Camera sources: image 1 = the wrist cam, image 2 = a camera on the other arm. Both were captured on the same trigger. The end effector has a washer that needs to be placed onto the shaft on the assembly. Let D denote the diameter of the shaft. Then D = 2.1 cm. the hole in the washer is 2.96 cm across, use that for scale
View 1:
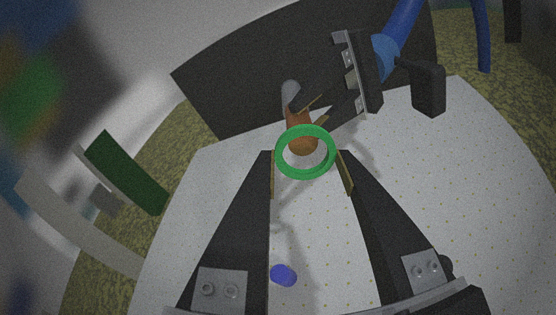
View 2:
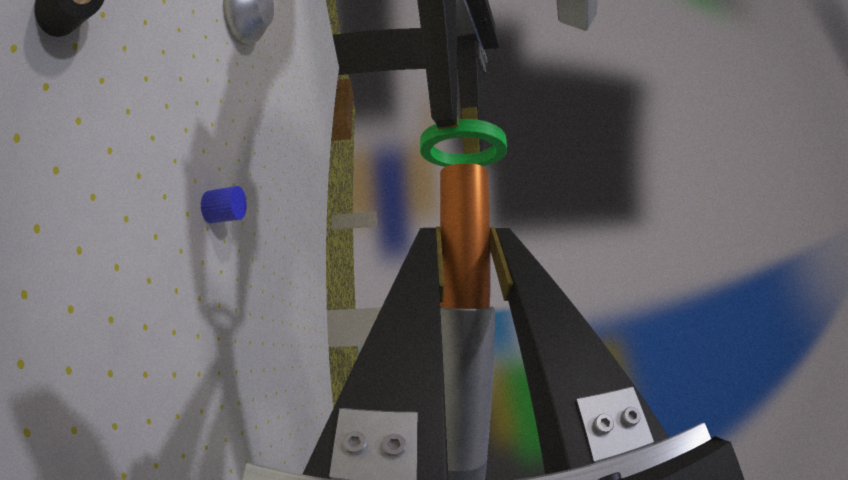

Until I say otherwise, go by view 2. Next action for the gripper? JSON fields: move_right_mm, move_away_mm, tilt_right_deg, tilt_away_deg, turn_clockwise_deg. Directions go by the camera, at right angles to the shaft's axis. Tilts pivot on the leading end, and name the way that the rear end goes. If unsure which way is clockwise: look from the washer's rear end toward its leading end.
{"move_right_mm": 0.0, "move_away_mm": 0.0, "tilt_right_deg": 0, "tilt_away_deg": 0, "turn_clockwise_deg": 0}
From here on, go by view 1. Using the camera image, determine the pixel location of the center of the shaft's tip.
(303, 143)
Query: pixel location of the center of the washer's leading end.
(304, 151)
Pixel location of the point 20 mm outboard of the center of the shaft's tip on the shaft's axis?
(306, 160)
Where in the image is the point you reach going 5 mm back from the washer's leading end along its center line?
(305, 155)
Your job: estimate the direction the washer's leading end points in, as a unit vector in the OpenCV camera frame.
[-0.01, -0.57, 0.82]
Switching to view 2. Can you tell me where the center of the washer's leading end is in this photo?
(463, 152)
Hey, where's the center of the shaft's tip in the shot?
(464, 172)
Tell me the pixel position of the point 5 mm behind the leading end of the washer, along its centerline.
(463, 142)
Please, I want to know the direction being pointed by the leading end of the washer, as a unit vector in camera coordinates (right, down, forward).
[-0.02, 0.99, -0.15]
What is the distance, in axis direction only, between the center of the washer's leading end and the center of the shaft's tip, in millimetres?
10 mm
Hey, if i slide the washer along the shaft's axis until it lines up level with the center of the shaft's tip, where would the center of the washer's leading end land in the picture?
(464, 172)
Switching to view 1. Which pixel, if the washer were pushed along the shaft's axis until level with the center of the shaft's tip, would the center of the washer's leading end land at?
(303, 143)
